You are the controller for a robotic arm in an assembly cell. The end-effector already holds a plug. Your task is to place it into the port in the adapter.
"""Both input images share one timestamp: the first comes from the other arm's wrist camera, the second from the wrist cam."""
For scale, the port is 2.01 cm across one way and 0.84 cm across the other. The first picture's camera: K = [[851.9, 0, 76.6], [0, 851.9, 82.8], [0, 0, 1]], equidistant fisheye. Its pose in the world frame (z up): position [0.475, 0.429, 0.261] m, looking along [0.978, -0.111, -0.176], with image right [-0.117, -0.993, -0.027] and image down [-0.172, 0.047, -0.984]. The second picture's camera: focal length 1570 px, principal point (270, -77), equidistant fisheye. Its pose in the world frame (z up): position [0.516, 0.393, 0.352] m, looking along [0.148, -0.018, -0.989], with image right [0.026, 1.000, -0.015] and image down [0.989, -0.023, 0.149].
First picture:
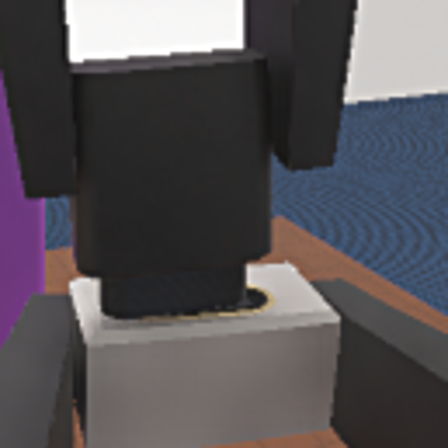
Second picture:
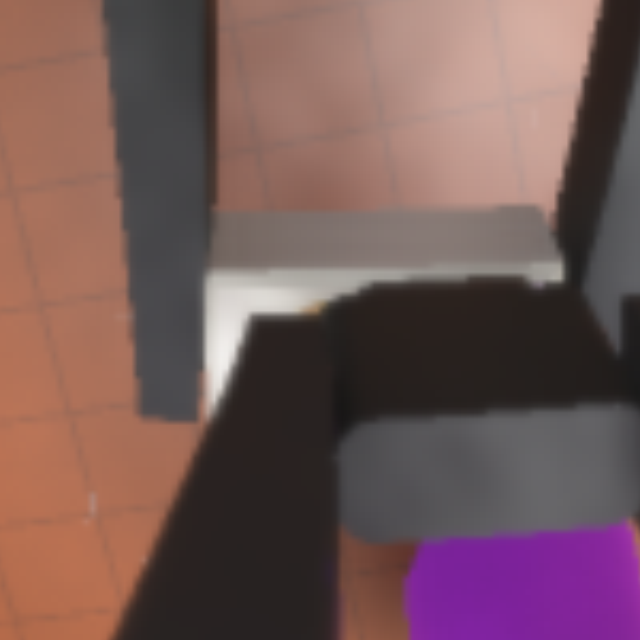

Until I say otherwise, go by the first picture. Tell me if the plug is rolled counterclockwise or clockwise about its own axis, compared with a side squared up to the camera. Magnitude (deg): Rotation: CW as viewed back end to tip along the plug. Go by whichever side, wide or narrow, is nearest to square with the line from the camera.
Counterclockwise, 12°
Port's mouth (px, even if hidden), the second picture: (396, 347)
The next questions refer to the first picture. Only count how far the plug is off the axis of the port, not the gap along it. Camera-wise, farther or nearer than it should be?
Nearer
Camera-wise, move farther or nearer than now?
Farther
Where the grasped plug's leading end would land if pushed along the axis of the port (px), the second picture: (442, 305)
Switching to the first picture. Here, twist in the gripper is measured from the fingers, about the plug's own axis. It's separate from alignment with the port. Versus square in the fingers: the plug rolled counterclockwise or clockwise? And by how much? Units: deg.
0°
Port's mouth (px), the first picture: (197, 302)
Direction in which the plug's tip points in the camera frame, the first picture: [0.07, 0.98, 0.17]
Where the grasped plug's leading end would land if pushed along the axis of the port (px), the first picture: (173, 318)
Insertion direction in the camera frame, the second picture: [0.03, -0.15, 0.99]
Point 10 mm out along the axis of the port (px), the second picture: (400, 390)
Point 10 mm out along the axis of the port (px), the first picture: (200, 234)
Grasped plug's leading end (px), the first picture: (173, 302)
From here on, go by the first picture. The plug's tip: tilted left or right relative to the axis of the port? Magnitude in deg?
Right, 3°
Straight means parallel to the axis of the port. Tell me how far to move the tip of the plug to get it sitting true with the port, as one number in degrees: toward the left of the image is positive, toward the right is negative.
3°
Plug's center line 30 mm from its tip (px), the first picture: (164, 77)
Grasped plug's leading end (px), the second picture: (444, 314)
